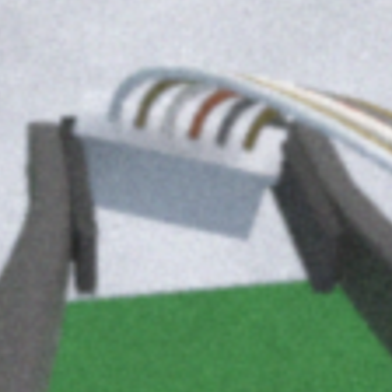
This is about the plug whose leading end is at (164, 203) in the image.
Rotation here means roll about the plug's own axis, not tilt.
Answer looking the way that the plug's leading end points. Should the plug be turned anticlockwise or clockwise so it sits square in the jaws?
anticlockwise
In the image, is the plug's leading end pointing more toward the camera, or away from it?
away
